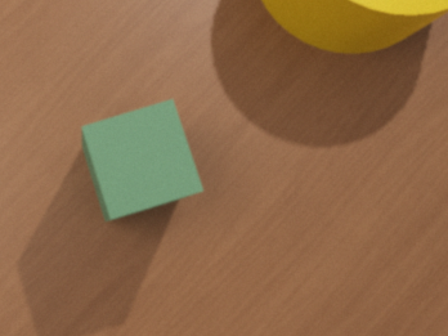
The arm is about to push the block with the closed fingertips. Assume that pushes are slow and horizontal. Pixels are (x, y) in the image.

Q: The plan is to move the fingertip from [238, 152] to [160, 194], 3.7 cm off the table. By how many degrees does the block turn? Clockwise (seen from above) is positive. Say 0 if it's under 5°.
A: 26
